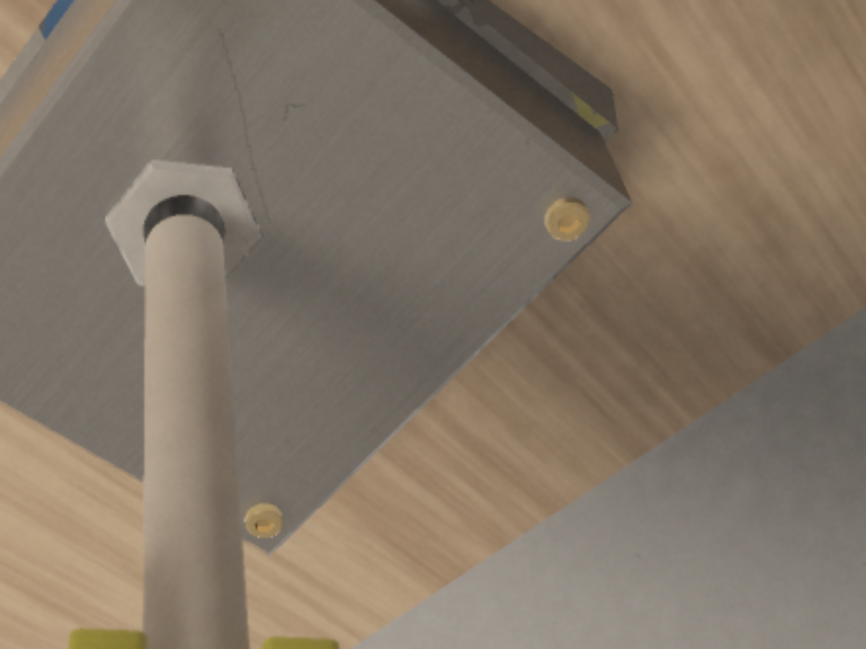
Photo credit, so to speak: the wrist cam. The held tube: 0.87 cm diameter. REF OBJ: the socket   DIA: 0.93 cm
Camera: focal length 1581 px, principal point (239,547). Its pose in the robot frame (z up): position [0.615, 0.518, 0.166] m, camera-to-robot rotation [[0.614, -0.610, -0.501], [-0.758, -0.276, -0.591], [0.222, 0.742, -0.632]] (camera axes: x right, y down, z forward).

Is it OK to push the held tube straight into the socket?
Yes. It's lined up and straight, so slide it straight in.
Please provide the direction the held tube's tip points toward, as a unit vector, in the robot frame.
[-0.01, -0.24, -0.97]
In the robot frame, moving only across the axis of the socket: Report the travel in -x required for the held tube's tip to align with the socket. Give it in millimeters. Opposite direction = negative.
0
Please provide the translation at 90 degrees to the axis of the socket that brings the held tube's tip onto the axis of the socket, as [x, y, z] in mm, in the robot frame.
[0.0, 0.0, 0.0]
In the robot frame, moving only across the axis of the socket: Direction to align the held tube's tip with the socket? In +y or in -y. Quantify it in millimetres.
0 mm
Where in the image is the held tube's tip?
(184,249)
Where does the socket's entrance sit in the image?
(184,231)
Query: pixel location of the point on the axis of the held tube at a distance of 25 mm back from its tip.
(188,378)
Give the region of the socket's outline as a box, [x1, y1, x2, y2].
[143, 194, 224, 267]
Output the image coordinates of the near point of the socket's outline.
(183,194)
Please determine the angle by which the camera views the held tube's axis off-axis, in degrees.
30
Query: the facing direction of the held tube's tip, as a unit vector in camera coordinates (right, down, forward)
[-0.04, -0.65, 0.76]
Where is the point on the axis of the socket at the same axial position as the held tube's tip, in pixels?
(184,249)
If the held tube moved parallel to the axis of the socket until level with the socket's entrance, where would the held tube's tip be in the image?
(184,231)
